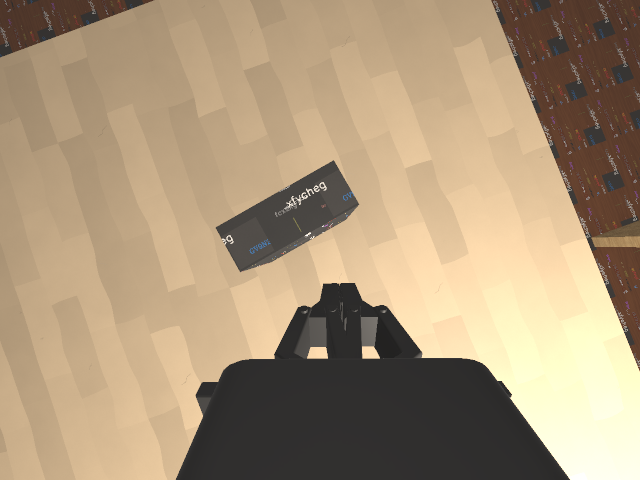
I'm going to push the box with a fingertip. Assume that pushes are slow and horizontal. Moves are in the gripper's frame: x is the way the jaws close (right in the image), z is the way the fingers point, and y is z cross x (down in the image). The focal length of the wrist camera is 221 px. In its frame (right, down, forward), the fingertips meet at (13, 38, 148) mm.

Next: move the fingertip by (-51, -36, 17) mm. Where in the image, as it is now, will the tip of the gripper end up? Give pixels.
(263, 237)

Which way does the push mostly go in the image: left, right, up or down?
left

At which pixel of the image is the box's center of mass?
(295, 222)

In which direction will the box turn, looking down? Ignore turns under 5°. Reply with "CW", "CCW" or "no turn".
CW
